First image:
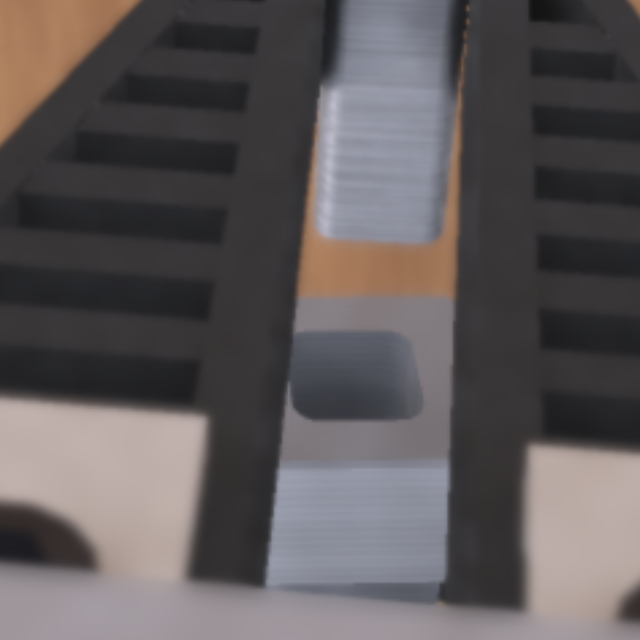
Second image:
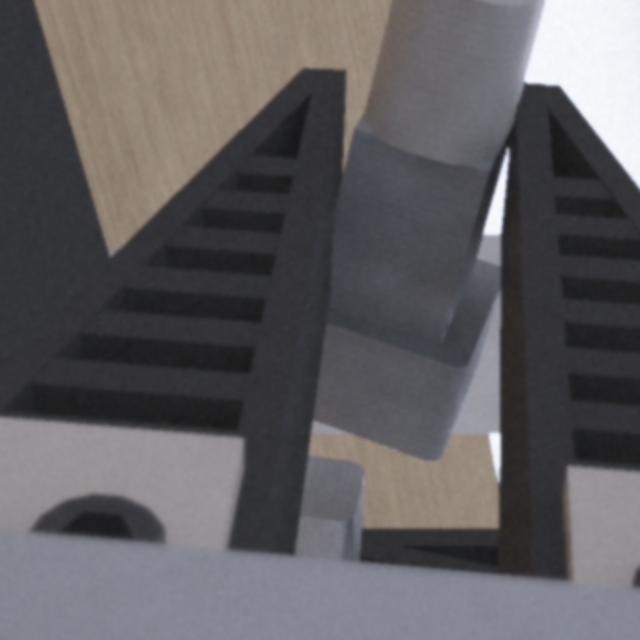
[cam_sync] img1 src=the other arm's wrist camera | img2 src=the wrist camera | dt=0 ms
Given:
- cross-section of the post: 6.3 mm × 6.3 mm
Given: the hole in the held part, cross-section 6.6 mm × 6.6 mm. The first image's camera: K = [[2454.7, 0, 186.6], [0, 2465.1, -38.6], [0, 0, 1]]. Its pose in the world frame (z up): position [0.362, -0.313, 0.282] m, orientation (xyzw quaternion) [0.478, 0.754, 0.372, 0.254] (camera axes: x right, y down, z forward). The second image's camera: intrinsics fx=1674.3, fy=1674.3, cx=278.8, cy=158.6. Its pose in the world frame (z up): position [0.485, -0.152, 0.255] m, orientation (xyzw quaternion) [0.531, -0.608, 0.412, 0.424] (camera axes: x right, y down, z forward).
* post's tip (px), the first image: [379, 193]
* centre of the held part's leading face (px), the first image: [353, 374]
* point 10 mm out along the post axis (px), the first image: [368, 328]
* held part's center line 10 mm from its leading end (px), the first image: [338, 519]
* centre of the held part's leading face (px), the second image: [371, 380]
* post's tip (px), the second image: [316, 486]
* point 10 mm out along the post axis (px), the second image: [320, 375]
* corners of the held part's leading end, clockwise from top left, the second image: [312, 302], [480, 360], [437, 468], [254, 402]
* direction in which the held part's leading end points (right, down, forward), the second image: [-0.17, 0.84, 0.51]
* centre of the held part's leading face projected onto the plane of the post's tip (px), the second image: [365, 486]
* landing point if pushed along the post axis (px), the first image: [363, 245]
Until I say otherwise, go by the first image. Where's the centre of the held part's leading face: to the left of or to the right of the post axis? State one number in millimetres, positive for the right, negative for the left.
-0.6
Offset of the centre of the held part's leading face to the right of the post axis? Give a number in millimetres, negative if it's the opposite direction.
-0.6
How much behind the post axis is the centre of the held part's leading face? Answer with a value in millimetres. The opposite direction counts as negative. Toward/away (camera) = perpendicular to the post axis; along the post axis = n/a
-3.4
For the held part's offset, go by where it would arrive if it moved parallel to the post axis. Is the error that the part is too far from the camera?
No
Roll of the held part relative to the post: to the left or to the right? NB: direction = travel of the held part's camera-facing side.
right
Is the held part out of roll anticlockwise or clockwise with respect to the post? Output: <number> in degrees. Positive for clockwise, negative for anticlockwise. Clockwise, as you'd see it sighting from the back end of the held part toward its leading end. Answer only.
7
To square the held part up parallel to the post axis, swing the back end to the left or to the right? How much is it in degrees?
right, 1°
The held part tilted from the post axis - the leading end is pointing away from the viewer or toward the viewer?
away
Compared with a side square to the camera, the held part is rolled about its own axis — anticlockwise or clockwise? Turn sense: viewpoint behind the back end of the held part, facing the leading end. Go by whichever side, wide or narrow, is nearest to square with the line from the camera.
clockwise
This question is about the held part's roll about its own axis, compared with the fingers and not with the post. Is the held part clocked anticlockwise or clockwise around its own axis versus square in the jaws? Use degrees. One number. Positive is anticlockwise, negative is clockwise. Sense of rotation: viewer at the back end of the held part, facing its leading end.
-12
